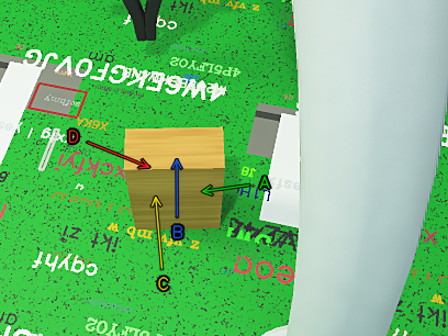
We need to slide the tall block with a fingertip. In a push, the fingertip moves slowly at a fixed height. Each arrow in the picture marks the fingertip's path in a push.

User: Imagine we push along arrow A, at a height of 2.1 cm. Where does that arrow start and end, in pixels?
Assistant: From (249, 185) to (202, 191)

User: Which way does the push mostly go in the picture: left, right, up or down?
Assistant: left

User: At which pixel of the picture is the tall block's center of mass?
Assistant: (176, 182)

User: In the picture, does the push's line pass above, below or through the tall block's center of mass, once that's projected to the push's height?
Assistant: Through it

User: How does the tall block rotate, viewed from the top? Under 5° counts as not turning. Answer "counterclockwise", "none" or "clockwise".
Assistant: none
